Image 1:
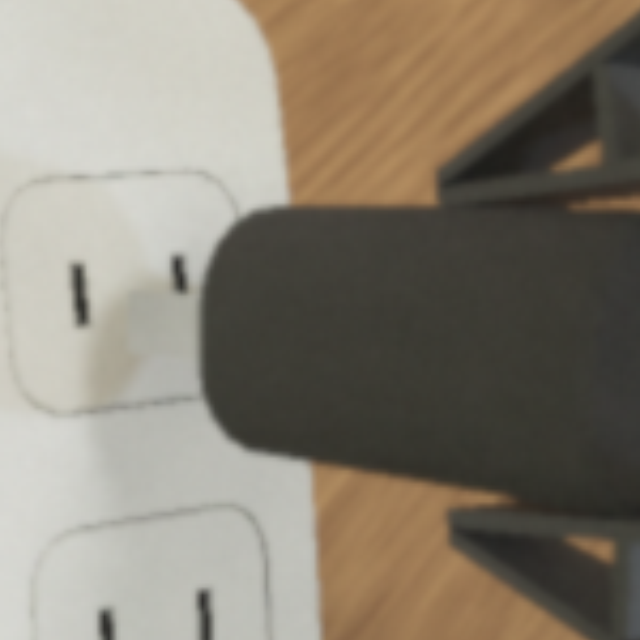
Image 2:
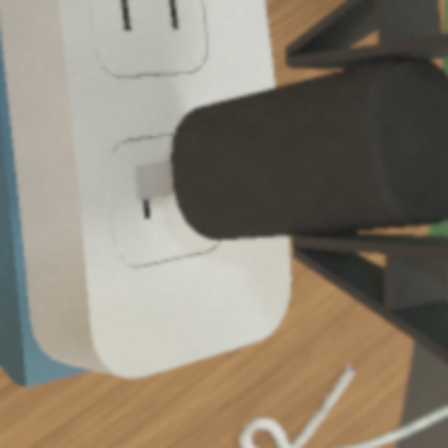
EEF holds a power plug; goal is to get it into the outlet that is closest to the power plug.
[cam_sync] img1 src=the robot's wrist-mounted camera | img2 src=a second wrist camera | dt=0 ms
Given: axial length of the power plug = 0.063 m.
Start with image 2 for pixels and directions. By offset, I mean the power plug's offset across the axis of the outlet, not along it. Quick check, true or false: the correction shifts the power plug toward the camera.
False

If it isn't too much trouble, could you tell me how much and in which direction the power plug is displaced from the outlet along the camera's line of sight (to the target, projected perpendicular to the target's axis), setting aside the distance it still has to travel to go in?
4 mm toward the camera

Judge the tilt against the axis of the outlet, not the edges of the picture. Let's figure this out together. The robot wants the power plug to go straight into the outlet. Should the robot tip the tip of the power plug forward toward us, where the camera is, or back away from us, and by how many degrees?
Forward toward us, 5.0 degrees.

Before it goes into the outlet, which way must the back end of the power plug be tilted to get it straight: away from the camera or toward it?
The back end must be tilted 5.0° away from the camera.

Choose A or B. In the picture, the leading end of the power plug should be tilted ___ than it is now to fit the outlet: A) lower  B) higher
B

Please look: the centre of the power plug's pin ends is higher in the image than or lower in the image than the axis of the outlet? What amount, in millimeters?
Higher, 3 mm

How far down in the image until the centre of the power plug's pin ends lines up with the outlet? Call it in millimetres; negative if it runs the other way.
+3

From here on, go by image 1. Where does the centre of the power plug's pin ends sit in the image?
(179, 320)

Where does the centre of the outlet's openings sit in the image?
(131, 289)

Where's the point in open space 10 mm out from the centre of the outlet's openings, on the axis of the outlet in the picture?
(184, 285)

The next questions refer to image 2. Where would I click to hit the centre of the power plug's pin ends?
(165, 181)

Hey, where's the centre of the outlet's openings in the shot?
(170, 197)

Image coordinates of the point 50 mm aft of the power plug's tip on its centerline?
(362, 150)

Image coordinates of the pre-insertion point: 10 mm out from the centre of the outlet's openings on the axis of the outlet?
(205, 197)

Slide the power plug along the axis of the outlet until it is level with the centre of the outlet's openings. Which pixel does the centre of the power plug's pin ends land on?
(154, 181)

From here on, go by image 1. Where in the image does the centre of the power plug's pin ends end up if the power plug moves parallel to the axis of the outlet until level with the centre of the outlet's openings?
(162, 321)

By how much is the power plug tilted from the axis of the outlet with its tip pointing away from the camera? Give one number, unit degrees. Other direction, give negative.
-4.7
